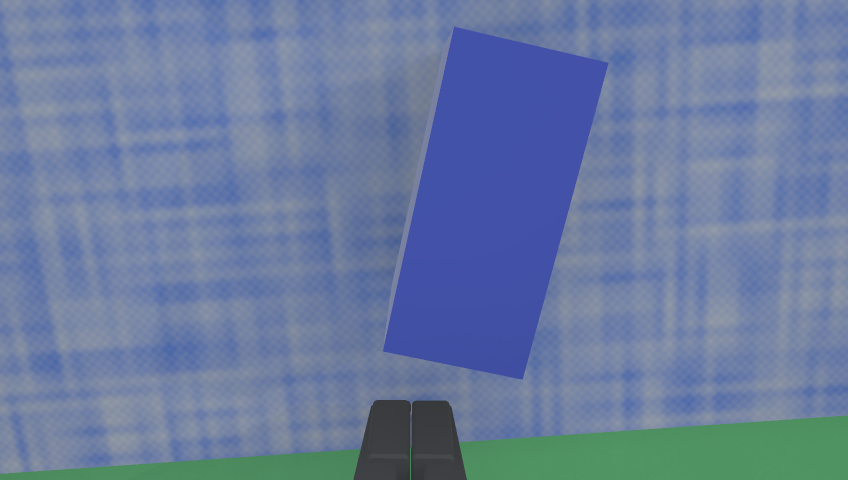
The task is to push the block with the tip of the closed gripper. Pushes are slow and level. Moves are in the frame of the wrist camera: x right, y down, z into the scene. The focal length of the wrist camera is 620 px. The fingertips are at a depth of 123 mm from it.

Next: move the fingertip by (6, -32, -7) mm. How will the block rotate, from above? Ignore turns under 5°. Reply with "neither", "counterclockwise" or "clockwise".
neither
